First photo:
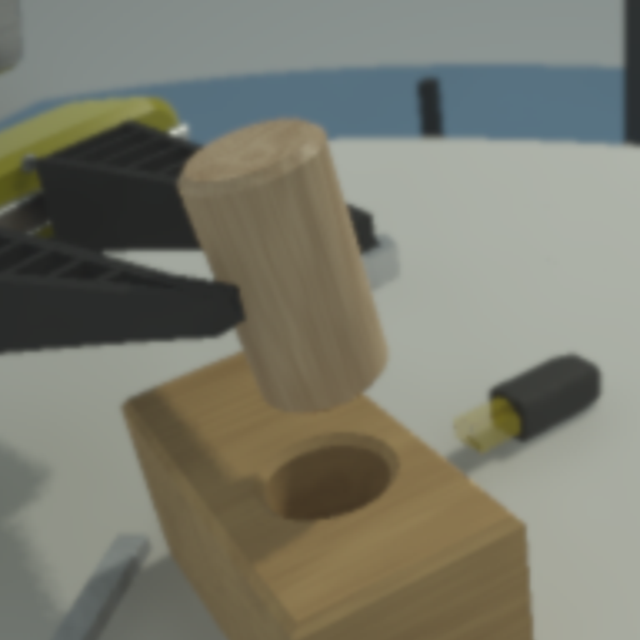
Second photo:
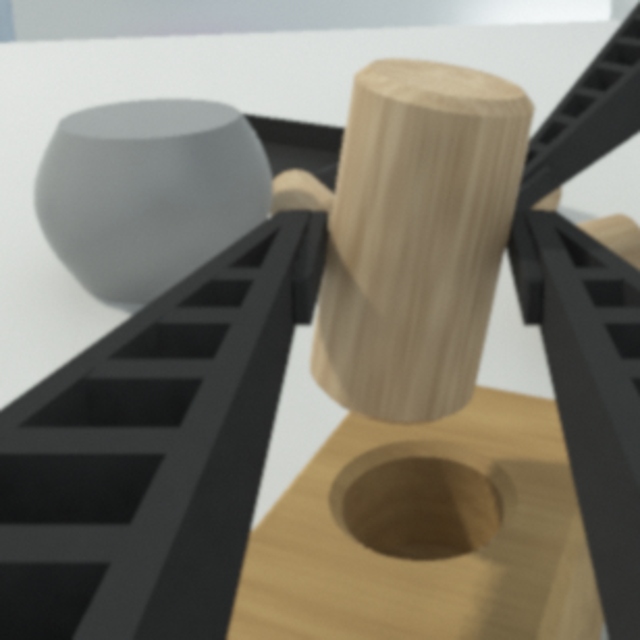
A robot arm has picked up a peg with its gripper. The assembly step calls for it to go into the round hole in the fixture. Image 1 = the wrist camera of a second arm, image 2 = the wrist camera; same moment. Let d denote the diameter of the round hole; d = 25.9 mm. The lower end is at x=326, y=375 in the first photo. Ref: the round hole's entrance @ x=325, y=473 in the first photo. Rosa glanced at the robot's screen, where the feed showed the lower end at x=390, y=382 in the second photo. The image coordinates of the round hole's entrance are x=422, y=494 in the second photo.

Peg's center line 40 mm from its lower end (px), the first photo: x=262, y=192
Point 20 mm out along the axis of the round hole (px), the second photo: x=423, y=381
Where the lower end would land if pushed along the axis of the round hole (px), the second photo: x=391, y=493
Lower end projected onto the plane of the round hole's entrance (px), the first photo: x=342, y=461
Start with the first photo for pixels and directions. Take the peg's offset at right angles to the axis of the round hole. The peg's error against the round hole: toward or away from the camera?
Away
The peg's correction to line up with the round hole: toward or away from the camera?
Toward
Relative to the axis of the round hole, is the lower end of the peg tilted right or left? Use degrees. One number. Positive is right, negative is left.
7.7
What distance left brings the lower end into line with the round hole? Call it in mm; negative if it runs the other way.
3.9
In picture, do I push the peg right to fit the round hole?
No
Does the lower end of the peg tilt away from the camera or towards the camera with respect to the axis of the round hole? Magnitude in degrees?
Away, 5.9 degrees
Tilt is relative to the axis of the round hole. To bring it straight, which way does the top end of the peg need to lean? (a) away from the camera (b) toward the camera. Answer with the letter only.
a
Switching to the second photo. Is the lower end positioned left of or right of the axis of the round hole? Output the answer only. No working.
Left
